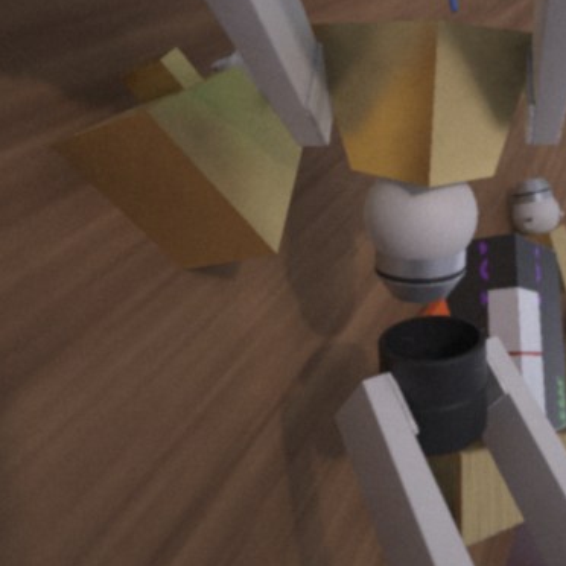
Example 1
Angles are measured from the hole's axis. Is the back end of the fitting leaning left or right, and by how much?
Right, 2.8°
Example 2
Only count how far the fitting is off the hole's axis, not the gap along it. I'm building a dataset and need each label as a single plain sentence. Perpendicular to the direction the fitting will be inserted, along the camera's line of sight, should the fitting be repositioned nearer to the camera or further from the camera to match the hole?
It should be repositioned nearer to the camera.
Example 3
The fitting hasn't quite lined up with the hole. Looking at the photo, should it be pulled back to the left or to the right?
It should be pulled back to the right.
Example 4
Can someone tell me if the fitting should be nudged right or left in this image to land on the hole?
It should be nudged right.
